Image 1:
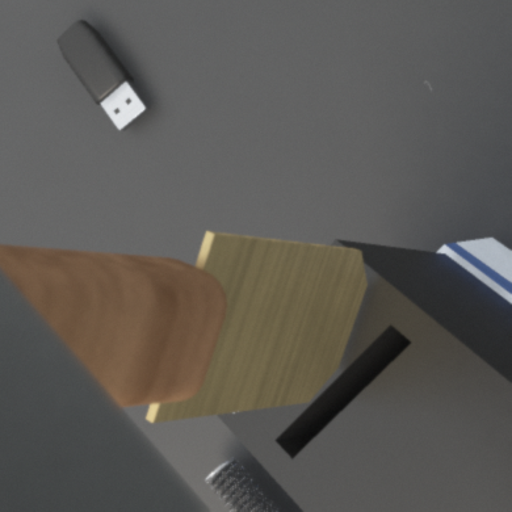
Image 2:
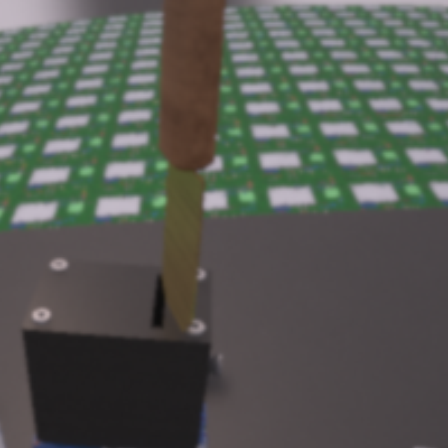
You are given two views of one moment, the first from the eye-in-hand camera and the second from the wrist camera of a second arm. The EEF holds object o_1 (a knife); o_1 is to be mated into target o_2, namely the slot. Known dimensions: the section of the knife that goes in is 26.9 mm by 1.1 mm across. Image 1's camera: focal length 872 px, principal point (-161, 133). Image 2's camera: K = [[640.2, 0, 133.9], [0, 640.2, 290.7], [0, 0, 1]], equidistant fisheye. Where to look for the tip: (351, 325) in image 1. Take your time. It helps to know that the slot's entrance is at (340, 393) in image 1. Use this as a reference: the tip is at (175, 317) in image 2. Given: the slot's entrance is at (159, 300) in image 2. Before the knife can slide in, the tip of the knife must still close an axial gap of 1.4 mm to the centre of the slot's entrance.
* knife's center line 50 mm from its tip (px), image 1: (199, 327)
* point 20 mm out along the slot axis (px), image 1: (286, 400)
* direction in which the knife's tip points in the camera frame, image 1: [0.78, 0.13, 0.62]
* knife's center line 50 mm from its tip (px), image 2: (184, 176)
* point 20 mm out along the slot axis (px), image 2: (162, 249)
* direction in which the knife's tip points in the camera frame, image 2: [-0.01, 0.80, 0.59]
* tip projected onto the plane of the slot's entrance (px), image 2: (175, 321)
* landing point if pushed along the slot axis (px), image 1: (354, 325)
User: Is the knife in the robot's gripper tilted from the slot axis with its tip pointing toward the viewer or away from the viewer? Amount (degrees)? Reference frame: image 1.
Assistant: 0 degrees
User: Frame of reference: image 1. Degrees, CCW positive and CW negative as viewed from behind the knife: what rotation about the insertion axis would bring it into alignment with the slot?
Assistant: -22°
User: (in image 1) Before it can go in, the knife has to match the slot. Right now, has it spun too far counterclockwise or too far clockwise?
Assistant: counterclockwise
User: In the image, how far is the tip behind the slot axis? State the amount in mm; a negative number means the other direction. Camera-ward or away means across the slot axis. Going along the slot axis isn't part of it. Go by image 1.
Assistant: -4.8
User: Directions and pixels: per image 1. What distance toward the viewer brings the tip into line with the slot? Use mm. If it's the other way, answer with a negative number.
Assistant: -4.8
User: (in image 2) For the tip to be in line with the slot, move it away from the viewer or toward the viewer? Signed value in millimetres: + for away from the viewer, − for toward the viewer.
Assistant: 10.8
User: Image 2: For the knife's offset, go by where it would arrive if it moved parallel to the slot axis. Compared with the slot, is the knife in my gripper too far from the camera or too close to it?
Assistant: It's too close to the camera.
